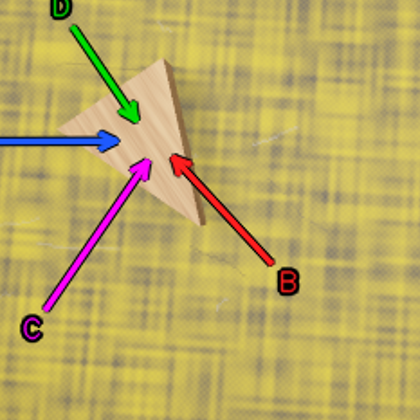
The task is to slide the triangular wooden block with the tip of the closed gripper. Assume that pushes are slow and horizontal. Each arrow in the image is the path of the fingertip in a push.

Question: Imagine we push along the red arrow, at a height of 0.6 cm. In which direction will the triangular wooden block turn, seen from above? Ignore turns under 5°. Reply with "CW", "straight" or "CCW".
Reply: CW
